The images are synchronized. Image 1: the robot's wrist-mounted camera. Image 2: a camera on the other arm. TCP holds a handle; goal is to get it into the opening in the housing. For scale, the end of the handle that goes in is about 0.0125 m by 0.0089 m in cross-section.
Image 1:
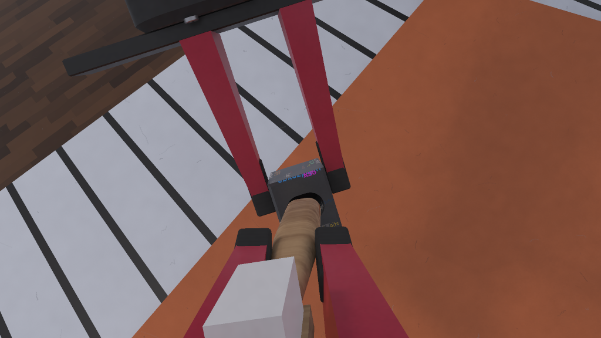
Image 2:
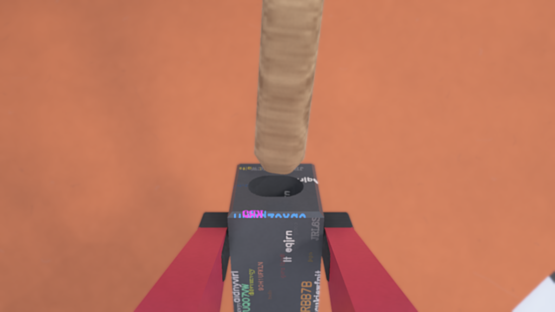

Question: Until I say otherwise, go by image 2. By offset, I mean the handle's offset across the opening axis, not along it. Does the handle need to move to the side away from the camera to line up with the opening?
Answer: Yes

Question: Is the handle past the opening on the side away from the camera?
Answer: No

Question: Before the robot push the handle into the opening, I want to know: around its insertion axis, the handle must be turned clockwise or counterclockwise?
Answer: Counterclockwise

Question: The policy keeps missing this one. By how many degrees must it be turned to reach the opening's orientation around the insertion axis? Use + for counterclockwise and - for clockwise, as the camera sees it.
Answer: 8°

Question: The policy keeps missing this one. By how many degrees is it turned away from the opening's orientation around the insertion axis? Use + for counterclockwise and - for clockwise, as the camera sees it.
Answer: -8°

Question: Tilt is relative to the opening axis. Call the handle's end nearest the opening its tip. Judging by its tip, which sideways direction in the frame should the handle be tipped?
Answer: Right

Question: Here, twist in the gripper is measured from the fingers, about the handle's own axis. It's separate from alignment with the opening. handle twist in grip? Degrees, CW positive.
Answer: -9°

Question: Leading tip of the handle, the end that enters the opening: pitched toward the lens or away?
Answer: Away
